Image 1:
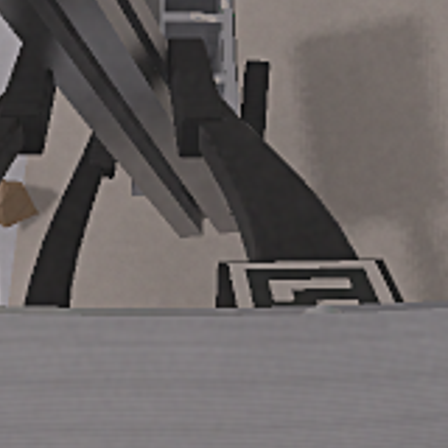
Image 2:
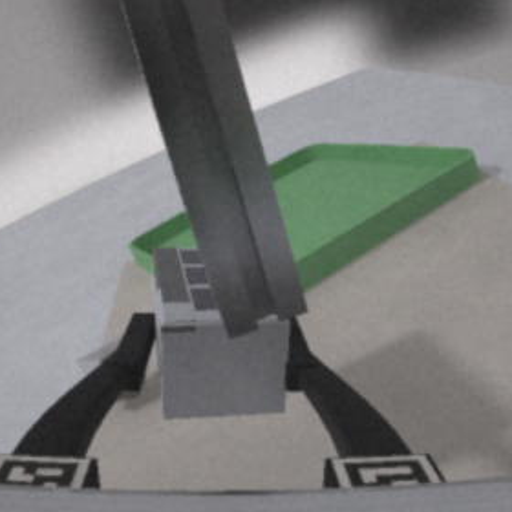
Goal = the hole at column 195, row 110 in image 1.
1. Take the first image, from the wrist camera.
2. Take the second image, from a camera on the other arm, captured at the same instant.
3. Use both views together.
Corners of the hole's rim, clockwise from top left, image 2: [189, 288], [254, 286], [267, 308], [195, 310]

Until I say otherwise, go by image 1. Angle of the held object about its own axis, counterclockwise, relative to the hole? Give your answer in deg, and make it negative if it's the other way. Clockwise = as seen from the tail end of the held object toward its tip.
0
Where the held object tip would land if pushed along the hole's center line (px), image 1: [207, 215]
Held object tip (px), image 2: [261, 311]
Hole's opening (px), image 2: [226, 297]

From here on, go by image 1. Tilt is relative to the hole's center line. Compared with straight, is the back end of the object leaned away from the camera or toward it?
Toward the camera

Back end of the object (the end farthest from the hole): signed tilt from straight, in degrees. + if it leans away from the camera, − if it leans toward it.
-4°
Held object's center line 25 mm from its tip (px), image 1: [183, 166]

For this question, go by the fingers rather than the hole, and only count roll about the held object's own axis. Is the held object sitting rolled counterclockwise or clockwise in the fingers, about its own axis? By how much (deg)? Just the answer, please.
0 deg
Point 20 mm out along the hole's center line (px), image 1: [201, 73]
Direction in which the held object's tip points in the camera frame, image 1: [0.22, 0.51, 0.83]
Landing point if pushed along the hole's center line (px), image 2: [259, 346]

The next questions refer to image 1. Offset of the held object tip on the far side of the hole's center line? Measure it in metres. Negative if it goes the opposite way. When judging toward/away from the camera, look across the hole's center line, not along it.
-0.028

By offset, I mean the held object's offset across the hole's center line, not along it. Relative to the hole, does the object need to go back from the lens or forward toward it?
Back from the lens, 28 mm.
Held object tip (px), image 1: [210, 205]

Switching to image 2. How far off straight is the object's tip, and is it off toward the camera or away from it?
3°, away from the camera
